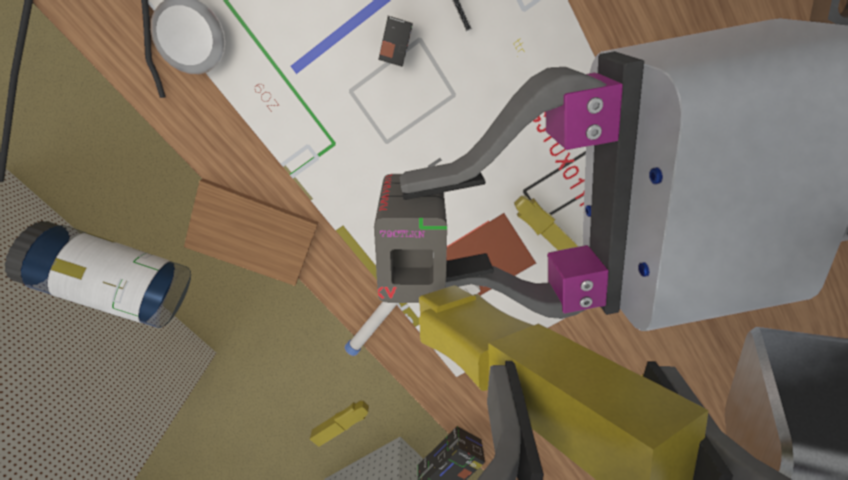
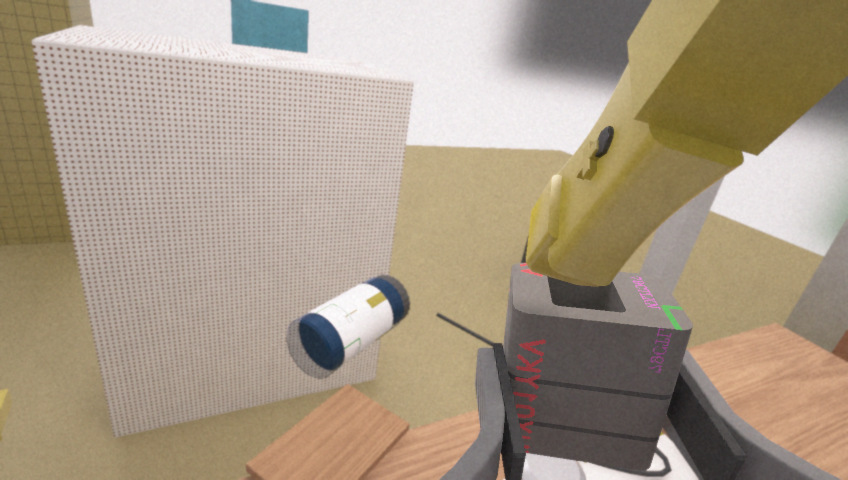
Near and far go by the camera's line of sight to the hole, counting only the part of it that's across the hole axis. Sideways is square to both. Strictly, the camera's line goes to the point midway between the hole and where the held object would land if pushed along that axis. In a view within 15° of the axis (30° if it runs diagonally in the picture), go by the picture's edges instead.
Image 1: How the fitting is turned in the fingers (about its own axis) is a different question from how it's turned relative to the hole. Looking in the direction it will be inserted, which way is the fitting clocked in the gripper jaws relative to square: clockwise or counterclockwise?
Counterclockwise
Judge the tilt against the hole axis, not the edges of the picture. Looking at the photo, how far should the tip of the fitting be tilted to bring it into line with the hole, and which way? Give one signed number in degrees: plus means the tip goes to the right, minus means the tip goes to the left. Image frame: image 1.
30.9°
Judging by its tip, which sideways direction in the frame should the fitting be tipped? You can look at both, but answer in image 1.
Right
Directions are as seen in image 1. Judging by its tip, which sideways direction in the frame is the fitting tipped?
Left
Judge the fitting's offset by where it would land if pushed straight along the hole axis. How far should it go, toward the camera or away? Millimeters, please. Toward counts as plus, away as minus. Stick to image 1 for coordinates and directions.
+7 mm
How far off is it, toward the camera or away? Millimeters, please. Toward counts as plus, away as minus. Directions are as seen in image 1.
-7 mm
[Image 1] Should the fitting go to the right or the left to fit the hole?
It should go to the left.
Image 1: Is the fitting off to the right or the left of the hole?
It's off to the right.
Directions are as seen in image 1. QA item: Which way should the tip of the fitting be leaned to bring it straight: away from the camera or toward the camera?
The tip should be leaned 16.4° toward the camera.
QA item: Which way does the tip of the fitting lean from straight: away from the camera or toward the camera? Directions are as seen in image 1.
The tip leans 16.4° away from the camera.
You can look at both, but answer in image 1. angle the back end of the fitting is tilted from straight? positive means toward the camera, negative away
+16.4°
